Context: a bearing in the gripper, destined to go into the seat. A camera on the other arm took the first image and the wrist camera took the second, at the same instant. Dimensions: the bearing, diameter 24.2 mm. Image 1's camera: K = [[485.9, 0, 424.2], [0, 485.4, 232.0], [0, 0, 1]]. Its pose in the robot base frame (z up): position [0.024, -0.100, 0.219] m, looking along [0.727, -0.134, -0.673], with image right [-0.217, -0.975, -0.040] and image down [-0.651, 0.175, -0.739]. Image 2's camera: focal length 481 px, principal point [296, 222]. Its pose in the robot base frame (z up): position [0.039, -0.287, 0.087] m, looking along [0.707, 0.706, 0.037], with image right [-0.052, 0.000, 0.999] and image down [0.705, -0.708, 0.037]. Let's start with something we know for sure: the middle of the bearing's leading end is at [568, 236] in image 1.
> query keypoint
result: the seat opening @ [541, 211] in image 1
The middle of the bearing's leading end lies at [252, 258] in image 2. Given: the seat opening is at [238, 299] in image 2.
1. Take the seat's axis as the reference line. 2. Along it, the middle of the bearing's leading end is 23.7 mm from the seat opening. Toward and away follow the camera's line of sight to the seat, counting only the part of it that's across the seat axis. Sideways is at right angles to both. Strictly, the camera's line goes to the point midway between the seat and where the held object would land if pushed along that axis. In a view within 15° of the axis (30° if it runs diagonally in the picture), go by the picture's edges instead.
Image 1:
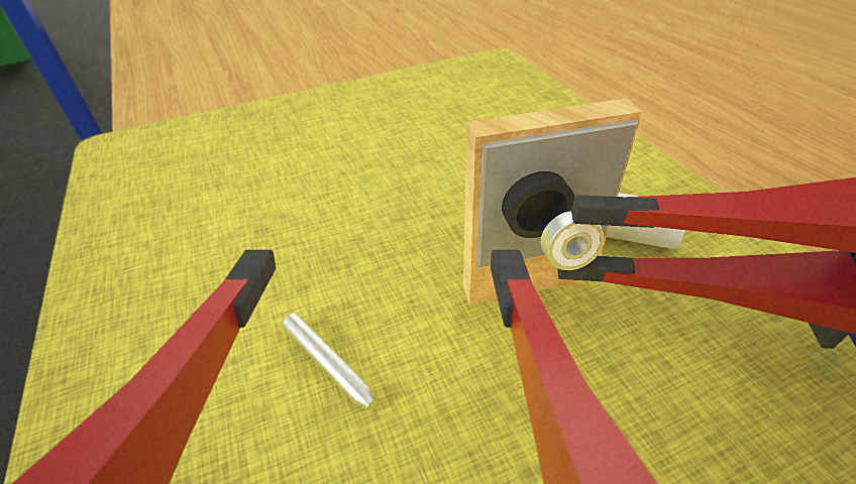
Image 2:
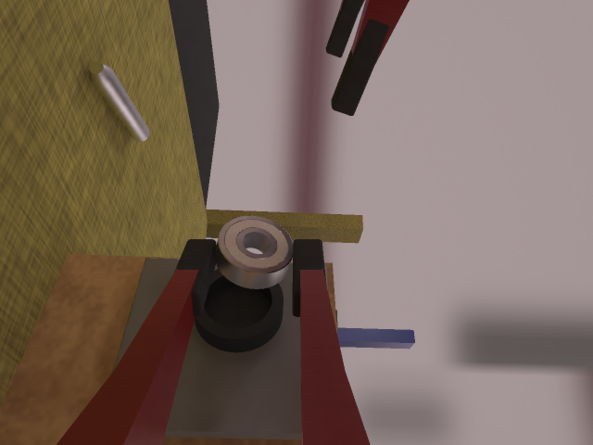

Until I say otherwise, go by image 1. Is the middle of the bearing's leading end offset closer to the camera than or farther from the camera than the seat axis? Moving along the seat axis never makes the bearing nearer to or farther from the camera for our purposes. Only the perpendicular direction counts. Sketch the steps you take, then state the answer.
Image 1: leading end at [568, 236], seat at [541, 211]
Image 2: leading end at [252, 258], seat at [238, 299]
Let g be the gap along the axis, d the offset away from image 1's camera, and s the offset to the right in image 1
s ≈ 3.6 mm
In image 1 it looks 14.5 mm out along the axis: 0.73 g + 0.68 d - 0.01 s = 14.5
In image 2 it looks 5.3 mm across the axis (right is positive): -0.92 d + 0.39 s = 5.3
Solving: g = 23.9 mm, d = -4.2 mm
Answer: closer

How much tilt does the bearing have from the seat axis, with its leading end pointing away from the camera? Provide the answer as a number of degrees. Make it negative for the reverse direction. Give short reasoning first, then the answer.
Leading end at [568, 236]
10 mm back along its center line: [579, 248]
If it were straight, that would be at [578, 252]
The difference has a component of 2.6 px closer to the camera
At about 1.53 px/mm, that's 2.6 / 1.53 = 1.7 mm
Its rear end leans asin(1.7 / 10) = 10° that way, so its leading end points farther from the camera
Answer: +10
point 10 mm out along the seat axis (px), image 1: [550, 225]
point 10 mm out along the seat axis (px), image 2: [237, 281]
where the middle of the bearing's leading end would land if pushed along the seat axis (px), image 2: [253, 301]
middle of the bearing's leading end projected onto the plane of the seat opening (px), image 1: [545, 202]
